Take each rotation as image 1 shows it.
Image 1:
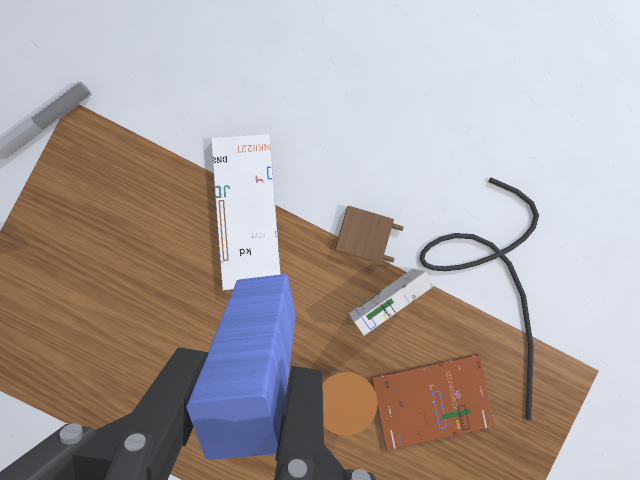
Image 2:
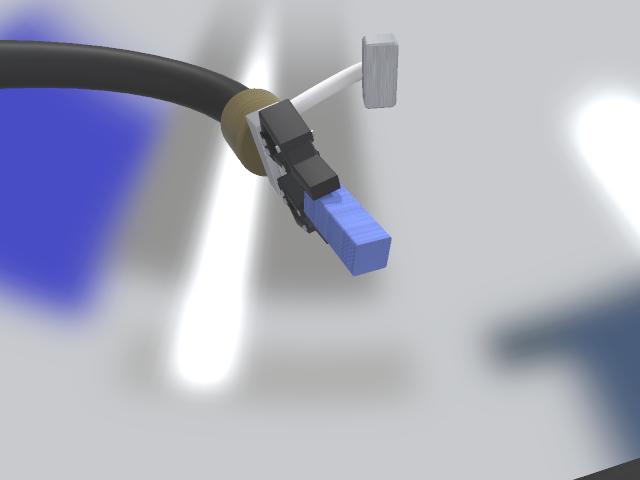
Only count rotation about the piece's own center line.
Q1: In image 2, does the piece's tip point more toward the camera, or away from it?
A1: toward

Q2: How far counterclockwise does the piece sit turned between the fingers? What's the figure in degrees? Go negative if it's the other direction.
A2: +16.9

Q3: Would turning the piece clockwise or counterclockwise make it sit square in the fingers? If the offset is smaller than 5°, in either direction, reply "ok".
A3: clockwise
